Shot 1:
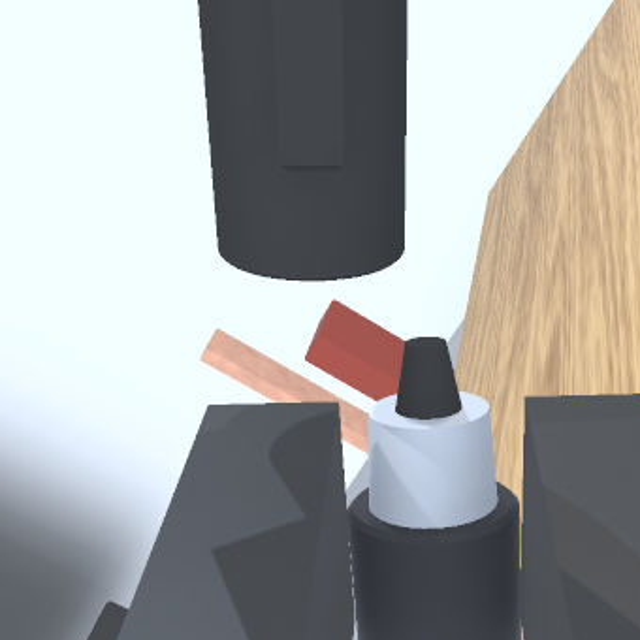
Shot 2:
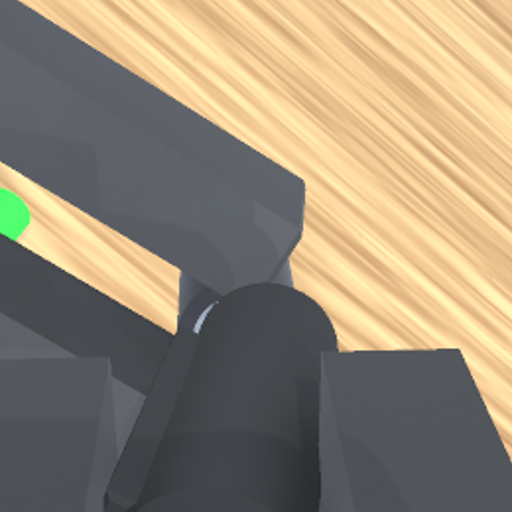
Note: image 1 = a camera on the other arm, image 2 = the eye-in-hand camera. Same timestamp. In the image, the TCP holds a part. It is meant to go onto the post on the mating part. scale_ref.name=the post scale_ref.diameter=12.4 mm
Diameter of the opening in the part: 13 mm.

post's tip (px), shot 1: [425, 342]
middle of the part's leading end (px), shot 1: [312, 250]
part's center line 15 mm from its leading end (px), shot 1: [305, 57]
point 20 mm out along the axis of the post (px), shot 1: [414, 101]
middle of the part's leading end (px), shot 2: [267, 349]
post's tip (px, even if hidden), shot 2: [242, 391]
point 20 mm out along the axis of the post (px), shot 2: [247, 471]
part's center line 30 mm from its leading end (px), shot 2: [233, 481]
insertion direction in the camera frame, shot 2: [0.01, -0.53, 0.85]
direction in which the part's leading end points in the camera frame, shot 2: [0.16, -0.52, 0.84]
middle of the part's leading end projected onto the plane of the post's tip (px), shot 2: [264, 319]
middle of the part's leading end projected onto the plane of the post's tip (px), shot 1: [321, 354]
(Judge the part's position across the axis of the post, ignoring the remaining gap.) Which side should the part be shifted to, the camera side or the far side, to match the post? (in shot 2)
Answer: The far side, 8.9 mm.
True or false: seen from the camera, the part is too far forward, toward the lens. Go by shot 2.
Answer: True
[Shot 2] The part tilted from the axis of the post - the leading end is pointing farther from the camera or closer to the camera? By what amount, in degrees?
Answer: farther, 1°
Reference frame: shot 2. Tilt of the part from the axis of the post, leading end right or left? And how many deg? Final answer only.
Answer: right, 8°
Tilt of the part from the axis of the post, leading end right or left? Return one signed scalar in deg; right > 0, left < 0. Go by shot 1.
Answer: -4
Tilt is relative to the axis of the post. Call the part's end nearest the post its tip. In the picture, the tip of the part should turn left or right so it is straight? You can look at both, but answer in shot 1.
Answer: right
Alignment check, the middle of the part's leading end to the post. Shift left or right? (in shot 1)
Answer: right
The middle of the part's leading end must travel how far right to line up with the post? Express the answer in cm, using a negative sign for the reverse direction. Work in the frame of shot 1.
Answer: 0.93
